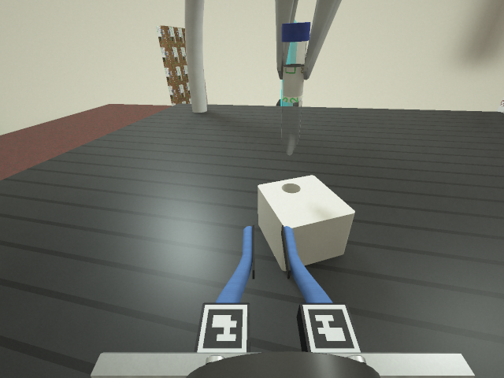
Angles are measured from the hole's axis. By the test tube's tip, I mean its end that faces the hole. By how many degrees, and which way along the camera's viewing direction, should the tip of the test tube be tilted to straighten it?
4.4° toward the camera
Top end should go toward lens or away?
away
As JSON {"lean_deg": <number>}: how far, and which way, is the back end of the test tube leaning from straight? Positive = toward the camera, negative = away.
{"lean_deg": 4.4}
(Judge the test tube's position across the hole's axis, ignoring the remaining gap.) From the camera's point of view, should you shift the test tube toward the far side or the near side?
The near side
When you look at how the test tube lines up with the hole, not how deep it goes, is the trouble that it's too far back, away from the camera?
Yes
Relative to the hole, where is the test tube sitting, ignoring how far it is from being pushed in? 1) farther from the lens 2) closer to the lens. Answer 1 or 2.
1
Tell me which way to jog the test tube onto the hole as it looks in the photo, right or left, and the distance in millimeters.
Right, 3.9 millimeters
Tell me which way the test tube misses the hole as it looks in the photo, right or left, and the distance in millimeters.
Left, 3.9 millimeters
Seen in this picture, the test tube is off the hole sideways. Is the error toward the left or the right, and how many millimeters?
Toward the left, 3.9 mm
